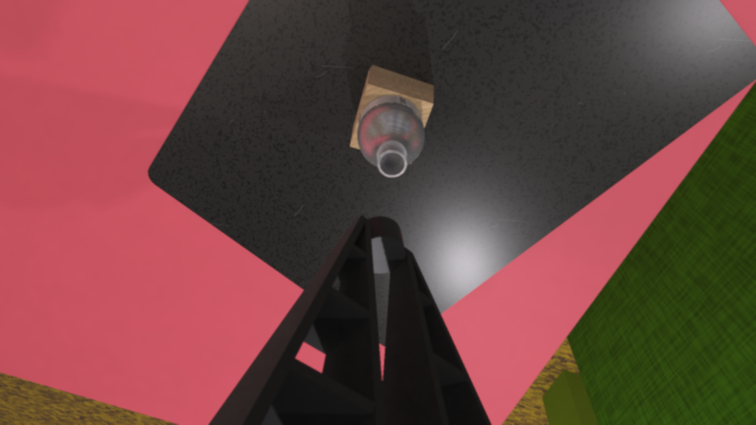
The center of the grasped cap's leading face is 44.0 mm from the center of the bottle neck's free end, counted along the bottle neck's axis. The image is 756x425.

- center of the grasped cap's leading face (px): [378, 234]
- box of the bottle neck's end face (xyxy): [377, 150, 407, 177]
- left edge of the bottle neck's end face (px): [377, 164]
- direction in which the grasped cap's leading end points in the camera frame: [-0.09, -0.55, 0.83]
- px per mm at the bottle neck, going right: 2.0
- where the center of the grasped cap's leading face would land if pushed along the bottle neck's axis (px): [379, 187]
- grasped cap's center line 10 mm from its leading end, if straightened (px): [378, 247]
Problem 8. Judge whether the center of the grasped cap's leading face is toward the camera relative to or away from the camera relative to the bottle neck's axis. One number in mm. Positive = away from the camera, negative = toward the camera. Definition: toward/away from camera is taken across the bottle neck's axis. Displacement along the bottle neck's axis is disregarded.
13.2
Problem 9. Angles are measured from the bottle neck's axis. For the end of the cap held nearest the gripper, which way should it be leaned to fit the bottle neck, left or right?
left
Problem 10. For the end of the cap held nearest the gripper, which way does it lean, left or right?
right
